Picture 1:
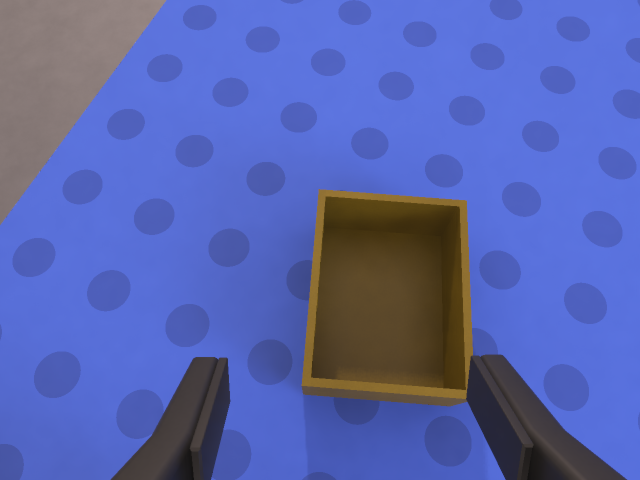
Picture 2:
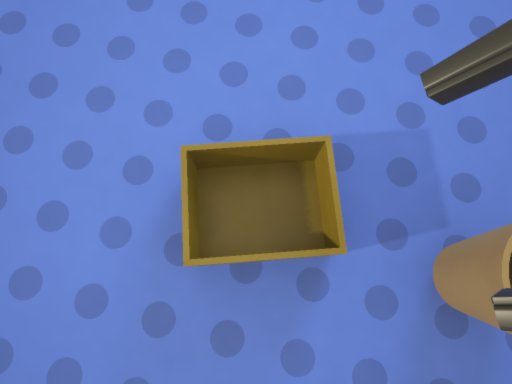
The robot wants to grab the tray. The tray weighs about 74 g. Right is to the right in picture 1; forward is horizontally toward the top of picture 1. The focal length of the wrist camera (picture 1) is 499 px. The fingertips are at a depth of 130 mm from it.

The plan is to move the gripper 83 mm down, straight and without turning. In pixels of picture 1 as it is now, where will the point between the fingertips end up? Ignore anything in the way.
[334, 402]

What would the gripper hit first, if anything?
Nothing

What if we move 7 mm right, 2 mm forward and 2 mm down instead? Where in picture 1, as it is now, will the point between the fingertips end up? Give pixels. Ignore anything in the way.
[374, 370]

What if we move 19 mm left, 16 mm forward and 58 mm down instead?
[288, 352]

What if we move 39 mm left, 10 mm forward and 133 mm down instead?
[253, 390]

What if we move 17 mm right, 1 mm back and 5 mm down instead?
[409, 383]

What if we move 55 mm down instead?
[338, 397]

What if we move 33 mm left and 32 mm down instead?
[239, 390]

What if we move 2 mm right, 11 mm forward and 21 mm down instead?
[349, 348]

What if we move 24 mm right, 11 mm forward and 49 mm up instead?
[503, 280]
